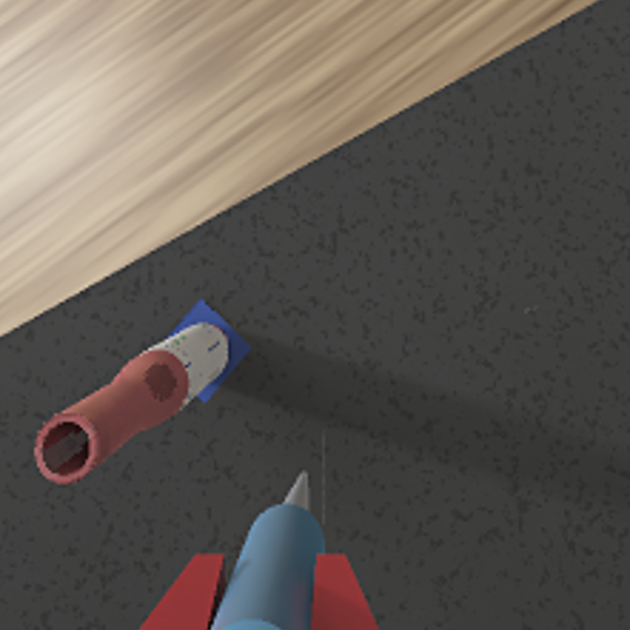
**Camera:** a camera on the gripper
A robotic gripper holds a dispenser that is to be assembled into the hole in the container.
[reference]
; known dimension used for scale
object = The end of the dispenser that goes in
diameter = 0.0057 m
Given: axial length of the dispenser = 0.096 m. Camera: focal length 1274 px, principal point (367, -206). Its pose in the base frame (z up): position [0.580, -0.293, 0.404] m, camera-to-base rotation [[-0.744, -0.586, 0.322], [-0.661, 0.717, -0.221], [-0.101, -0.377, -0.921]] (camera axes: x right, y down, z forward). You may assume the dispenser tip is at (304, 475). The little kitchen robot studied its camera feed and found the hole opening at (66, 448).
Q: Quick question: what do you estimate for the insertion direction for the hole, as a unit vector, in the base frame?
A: [0.11, 0.00, -0.99]
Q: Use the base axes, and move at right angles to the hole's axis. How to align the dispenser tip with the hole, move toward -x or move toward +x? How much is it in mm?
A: +x, 32 mm
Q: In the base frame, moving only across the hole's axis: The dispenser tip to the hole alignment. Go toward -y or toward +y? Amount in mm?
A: +y, 29 mm
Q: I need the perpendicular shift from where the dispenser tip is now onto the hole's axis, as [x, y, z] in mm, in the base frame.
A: [31.6, 28.8, 3.3]
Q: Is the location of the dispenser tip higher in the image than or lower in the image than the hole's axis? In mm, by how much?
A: Higher, 1 mm
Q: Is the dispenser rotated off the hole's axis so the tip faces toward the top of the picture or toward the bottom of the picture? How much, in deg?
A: Down, 1°
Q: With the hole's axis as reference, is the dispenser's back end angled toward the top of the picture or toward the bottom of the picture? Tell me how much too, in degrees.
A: Up, 1°
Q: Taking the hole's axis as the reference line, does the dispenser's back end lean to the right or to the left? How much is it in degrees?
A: Right, 1°
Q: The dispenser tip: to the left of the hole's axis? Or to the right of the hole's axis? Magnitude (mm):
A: Right, 43 mm
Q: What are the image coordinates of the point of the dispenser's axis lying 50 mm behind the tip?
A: (284, 553)
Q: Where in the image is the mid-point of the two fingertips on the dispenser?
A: (271, 590)
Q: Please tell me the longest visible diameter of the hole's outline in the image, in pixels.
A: 54 px
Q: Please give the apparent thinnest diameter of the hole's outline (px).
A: 47 px
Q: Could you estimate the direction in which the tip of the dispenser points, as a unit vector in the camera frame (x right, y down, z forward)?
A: [0.00, 0.33, 0.94]
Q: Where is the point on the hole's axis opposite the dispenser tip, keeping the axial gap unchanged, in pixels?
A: (23, 478)
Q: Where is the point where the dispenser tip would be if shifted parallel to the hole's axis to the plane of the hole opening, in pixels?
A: (315, 445)
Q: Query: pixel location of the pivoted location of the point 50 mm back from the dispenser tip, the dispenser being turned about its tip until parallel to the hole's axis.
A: (274, 560)
